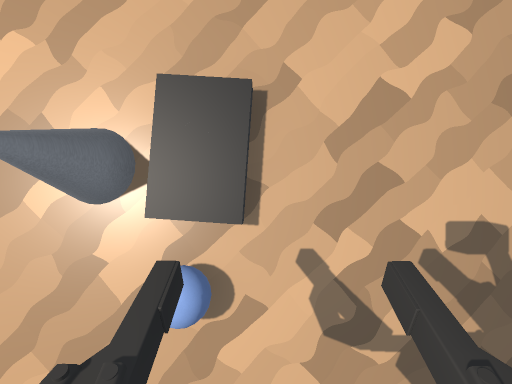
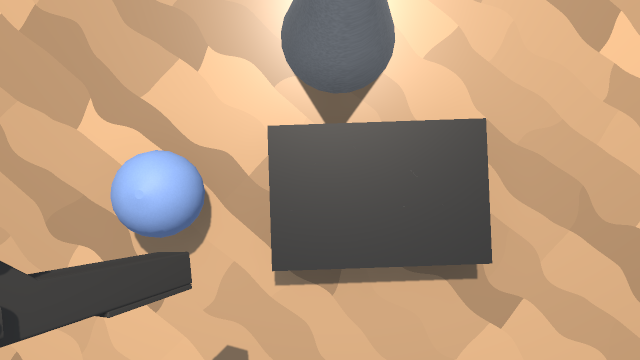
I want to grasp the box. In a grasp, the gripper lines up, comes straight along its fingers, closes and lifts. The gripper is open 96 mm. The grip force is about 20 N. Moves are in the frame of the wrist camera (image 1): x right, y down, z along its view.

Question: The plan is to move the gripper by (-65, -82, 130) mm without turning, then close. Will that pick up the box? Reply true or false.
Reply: true
